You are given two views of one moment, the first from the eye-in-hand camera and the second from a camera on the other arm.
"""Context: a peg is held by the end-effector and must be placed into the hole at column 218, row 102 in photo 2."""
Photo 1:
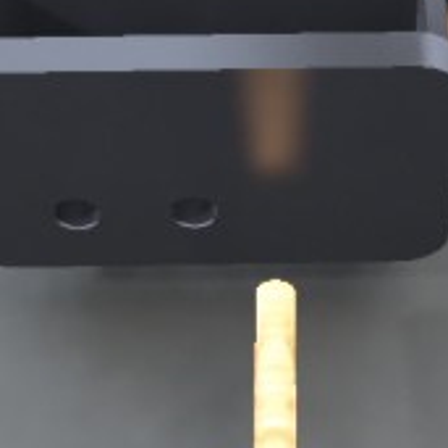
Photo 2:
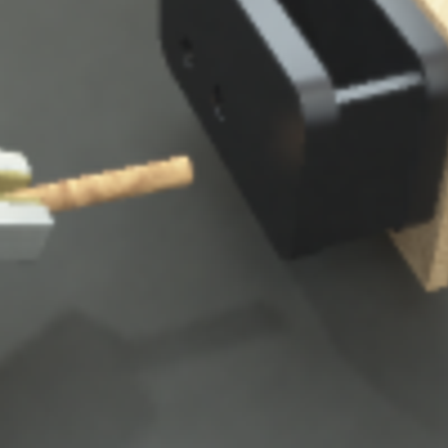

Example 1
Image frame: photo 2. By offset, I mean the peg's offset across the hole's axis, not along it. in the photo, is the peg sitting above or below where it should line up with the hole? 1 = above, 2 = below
2
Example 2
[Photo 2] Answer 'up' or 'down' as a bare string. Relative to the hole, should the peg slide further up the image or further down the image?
up
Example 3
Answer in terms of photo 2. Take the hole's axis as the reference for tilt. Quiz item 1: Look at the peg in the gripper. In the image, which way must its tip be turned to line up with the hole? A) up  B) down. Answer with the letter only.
A
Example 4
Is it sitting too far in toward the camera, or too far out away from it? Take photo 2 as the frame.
Too far in toward the camera
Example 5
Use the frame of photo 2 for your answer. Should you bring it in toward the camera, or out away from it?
Out away from it
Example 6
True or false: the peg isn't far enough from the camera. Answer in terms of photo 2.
True
